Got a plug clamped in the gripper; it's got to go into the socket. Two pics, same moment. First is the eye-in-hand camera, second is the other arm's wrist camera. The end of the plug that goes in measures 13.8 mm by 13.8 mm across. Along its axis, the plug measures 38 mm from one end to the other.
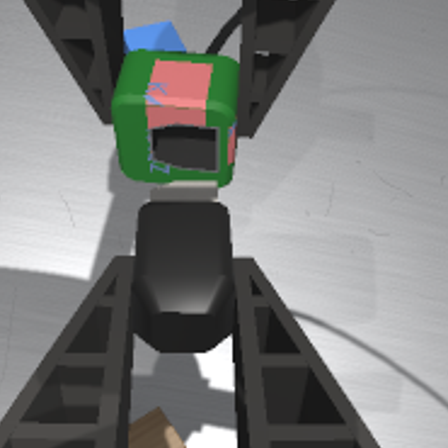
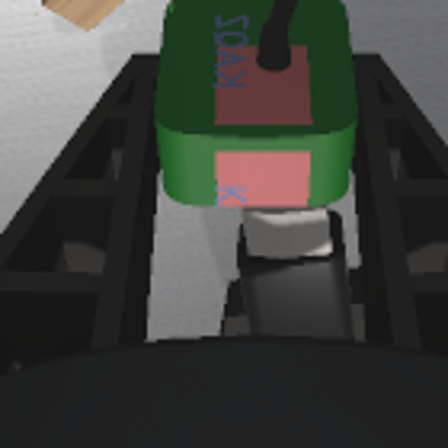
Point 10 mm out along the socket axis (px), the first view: (177, 182)
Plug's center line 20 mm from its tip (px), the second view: (297, 286)
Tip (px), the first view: (183, 207)
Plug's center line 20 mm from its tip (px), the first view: (183, 267)
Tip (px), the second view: (283, 190)

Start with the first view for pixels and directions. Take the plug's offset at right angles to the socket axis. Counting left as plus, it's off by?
-2.2 mm

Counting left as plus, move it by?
2.2 mm

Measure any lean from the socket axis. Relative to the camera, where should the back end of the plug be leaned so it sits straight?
Away from the camera

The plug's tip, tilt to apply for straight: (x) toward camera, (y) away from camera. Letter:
x
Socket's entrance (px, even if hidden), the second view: (272, 138)
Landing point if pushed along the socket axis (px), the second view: (285, 128)
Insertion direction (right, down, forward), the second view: [0.00, -0.69, -0.72]
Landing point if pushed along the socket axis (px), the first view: (193, 154)

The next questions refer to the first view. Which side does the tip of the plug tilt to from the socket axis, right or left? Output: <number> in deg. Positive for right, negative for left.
-6

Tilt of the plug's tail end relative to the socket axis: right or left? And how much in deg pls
6 deg right
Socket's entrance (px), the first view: (184, 147)
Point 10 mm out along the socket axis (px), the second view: (271, 180)
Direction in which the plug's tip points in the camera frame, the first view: [0.01, -0.69, 0.72]
